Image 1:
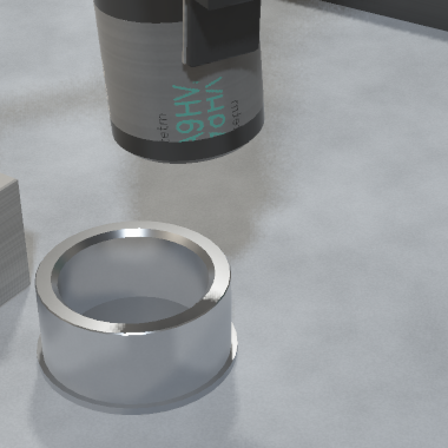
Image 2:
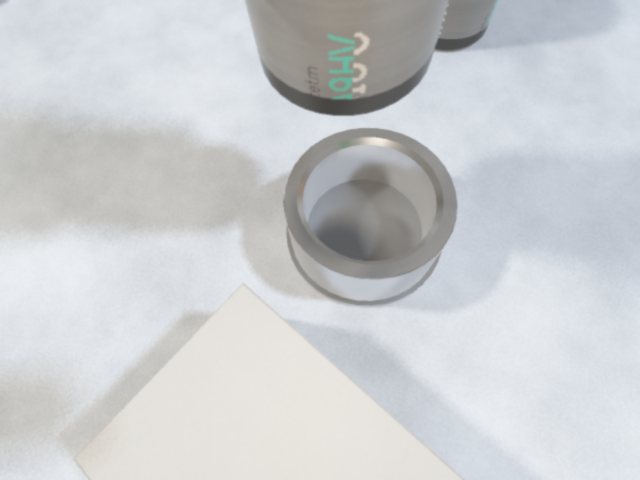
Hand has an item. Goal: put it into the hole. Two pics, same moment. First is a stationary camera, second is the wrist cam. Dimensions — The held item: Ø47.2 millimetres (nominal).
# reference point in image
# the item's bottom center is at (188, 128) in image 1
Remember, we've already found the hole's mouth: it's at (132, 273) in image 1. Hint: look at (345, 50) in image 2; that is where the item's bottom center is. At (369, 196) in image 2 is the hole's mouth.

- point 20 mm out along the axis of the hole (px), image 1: (129, 221)
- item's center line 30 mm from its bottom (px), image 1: (179, 38)
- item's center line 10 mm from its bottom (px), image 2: (345, 18)
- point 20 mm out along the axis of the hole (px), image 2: (374, 164)
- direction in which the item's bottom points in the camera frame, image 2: [0.06, 0.34, 0.94]
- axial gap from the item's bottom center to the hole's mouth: 4.6 cm
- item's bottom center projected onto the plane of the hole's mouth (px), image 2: (341, 151)
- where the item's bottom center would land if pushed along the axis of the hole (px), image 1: (191, 252)
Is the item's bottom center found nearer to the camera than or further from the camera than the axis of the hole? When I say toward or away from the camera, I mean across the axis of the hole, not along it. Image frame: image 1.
further
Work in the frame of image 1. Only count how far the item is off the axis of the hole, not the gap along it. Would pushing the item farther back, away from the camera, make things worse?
Yes
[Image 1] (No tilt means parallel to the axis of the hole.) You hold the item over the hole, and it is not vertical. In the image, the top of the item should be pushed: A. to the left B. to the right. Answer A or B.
B
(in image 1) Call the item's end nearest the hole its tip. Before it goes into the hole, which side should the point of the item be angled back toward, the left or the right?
It should be angled back toward the left.
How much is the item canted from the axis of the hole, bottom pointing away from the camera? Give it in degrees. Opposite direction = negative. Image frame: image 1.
-1
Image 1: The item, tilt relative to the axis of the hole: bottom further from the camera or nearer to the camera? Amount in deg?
nearer, 1°
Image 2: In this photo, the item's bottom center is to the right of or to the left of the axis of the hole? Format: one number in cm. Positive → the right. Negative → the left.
-1.2
